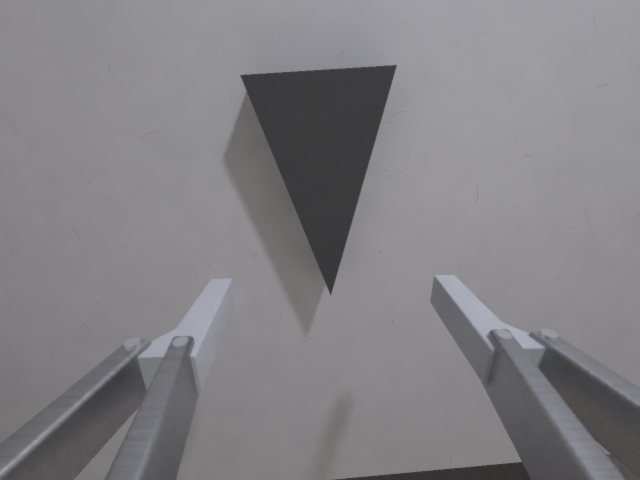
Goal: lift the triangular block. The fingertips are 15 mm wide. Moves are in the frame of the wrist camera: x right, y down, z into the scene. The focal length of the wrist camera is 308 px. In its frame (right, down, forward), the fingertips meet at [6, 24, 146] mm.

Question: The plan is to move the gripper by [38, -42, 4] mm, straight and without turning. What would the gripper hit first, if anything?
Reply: Nothing
